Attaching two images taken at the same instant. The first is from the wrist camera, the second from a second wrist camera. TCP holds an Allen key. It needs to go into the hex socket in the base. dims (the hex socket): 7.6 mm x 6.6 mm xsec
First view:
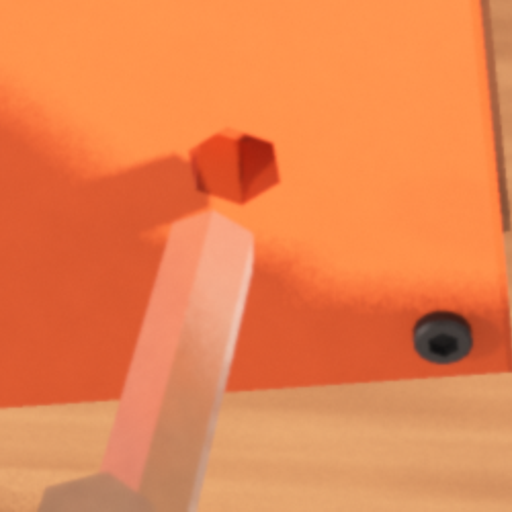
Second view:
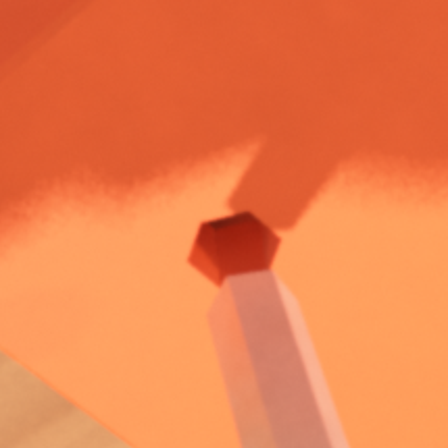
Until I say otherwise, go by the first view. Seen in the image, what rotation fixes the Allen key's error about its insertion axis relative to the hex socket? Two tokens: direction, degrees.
anticlockwise 10
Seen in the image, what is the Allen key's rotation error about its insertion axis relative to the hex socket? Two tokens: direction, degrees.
clockwise 10
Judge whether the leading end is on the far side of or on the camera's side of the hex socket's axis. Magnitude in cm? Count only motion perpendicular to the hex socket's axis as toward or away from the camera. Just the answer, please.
0.1 cm to the far side
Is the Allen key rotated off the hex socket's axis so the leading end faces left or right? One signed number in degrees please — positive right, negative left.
7
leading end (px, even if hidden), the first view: (213, 242)
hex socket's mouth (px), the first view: (234, 166)
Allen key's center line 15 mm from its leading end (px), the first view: (174, 392)
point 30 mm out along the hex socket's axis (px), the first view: (217, 466)
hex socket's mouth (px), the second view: (234, 250)
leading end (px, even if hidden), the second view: (250, 304)
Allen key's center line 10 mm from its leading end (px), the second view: (275, 383)
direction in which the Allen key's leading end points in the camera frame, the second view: [-0.22, -0.34, 0.91]
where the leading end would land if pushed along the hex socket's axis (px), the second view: (243, 238)
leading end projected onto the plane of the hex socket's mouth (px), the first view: (218, 171)
